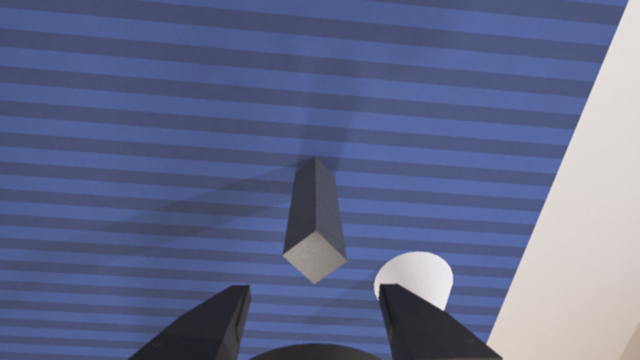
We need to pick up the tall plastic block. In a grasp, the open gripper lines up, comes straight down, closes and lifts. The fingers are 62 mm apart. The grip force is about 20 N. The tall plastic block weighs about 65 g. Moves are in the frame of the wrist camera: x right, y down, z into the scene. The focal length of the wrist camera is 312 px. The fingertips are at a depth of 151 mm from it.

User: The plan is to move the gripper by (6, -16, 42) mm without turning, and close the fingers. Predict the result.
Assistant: It's held firmly, and lifts cleanly.

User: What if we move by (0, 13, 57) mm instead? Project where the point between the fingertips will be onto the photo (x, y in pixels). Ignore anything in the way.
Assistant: (316, 279)
